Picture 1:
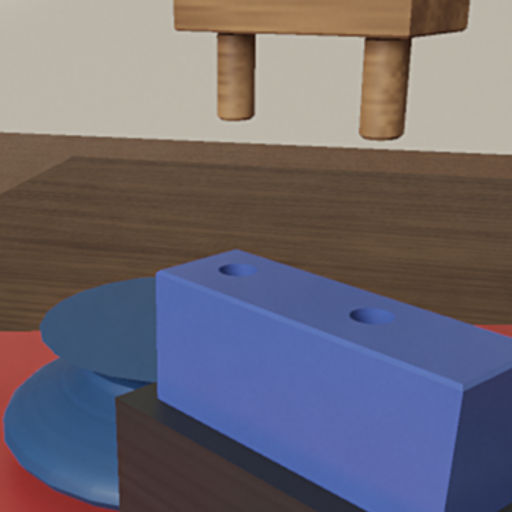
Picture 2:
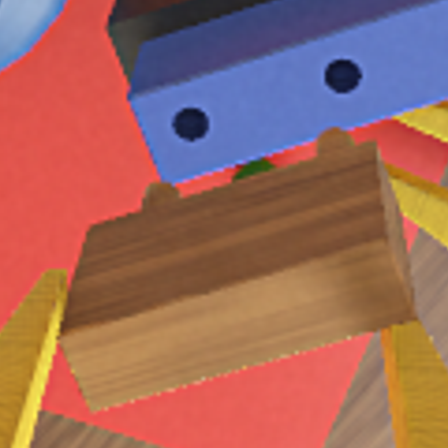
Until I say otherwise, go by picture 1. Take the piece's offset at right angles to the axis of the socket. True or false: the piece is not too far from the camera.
False

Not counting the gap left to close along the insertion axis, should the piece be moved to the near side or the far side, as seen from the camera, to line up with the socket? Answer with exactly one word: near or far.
near

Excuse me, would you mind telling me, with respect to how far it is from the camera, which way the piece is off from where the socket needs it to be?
Too far from the camera

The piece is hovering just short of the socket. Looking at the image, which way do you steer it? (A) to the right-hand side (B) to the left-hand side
A

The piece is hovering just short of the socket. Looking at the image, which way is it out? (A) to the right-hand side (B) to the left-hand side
B

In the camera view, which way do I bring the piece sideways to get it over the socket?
To the right
